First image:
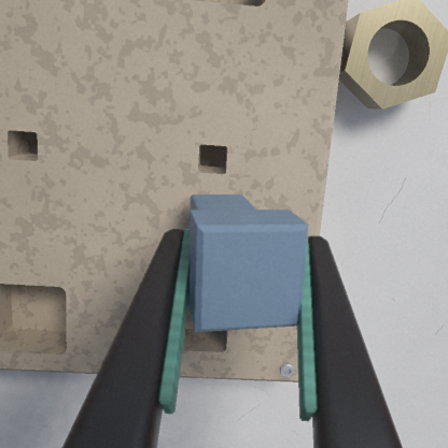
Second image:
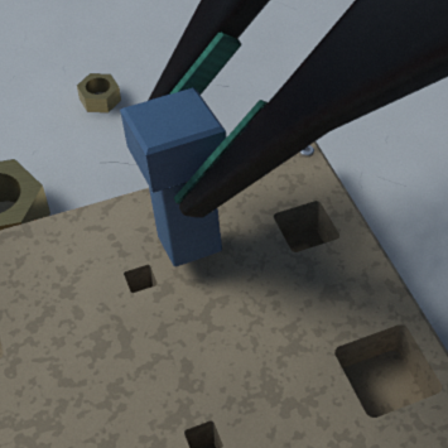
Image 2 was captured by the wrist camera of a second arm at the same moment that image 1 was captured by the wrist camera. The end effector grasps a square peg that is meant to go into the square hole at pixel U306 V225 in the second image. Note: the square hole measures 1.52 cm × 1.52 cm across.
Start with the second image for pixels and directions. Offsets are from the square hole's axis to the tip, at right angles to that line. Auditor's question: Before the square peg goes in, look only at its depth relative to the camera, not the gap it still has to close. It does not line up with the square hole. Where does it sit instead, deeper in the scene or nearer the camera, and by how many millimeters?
Nearer the camera, 11.7 mm

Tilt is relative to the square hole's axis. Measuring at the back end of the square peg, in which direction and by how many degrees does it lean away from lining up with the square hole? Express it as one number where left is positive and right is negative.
+3.9°

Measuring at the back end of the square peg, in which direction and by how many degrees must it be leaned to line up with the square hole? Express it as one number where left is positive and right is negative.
-3.9°

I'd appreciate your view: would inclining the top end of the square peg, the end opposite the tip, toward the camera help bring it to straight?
Yes

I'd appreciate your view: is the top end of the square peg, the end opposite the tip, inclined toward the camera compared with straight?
No

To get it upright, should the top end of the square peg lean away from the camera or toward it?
toward

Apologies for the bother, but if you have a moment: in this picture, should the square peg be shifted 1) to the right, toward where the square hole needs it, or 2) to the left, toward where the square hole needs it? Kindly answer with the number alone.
1
